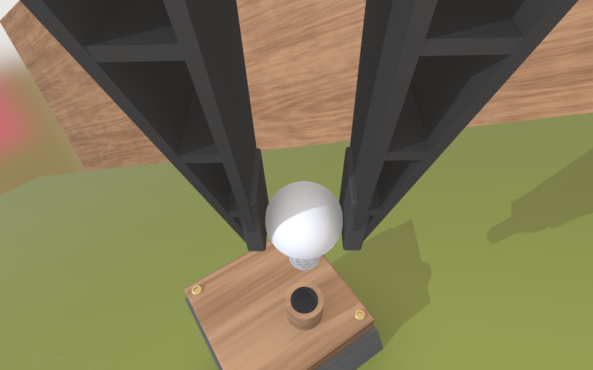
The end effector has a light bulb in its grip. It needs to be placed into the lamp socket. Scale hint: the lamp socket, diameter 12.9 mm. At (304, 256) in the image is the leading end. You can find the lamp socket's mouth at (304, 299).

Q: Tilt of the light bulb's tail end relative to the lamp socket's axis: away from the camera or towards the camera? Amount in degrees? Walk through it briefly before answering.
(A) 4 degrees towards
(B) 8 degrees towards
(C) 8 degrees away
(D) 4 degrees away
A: If it were straight, the light bulb would be seen about 29° from end-on
It's seen about 25° from end-on
Its tail end leans 29 - 25 = 4° towards the camera, so its leading end points away from the camera
Answer: A

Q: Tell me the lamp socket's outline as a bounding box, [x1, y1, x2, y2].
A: [290, 286, 318, 313]

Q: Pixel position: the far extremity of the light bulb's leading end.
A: (304, 242)

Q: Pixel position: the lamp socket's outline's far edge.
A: (304, 286)

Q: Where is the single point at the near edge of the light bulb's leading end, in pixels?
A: (304, 270)

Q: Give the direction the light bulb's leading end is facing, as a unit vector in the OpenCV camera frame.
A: [0.02, 0.59, 0.80]

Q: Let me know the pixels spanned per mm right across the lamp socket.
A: 2.2

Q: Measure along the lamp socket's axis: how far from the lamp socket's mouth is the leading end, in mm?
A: 40.9 mm

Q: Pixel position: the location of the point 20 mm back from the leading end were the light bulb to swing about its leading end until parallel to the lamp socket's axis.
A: (304, 227)

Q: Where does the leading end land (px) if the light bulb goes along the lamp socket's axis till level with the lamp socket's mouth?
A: (304, 299)

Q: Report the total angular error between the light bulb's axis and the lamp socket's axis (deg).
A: 4
